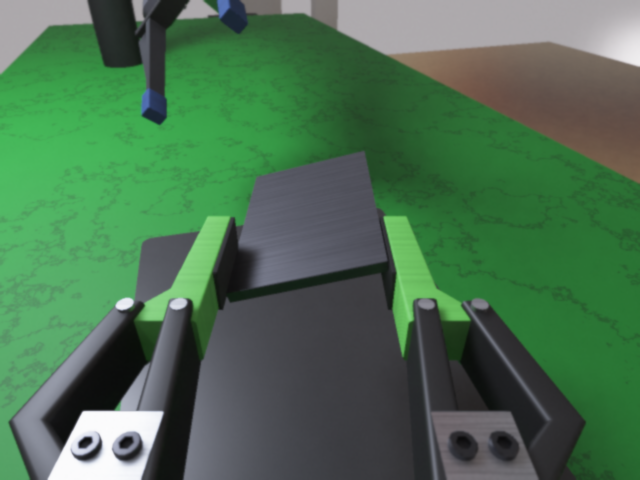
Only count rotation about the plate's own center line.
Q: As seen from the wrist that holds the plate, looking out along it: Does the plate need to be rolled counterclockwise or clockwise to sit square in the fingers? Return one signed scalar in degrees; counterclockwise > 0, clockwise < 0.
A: -14.5
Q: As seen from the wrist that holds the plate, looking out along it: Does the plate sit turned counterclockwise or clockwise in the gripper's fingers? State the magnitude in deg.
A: counterclockwise, 14.5°
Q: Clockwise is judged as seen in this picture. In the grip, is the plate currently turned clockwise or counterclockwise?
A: counterclockwise
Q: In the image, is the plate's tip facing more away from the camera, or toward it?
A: away
